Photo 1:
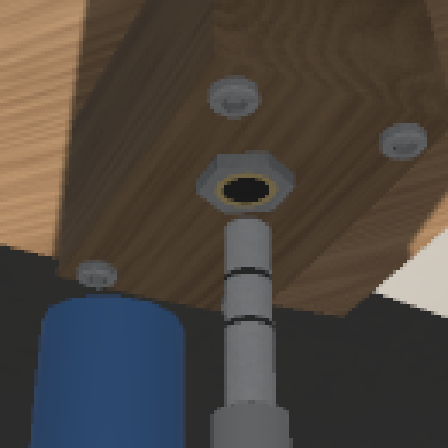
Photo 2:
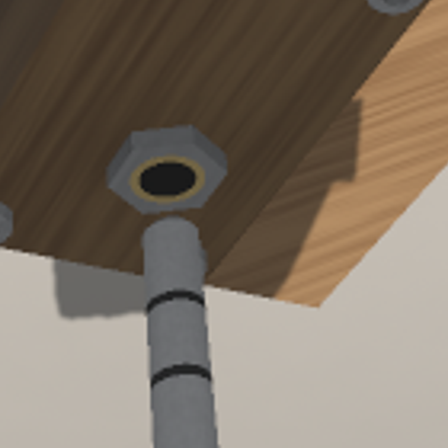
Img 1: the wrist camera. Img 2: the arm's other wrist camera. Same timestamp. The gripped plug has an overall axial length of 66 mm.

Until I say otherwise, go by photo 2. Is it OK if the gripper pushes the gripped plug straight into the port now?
Yes. It's lined up and straight, so slide it straight in.
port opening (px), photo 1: (245, 190)
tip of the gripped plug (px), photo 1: (247, 224)
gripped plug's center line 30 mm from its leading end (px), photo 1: (250, 416)
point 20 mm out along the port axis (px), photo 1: (251, 308)
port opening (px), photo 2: (167, 179)
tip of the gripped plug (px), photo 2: (170, 228)
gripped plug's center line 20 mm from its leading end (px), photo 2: (183, 418)
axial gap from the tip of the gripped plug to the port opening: 6.1 mm
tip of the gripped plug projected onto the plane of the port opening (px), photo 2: (167, 179)
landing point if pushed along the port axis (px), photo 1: (245, 190)
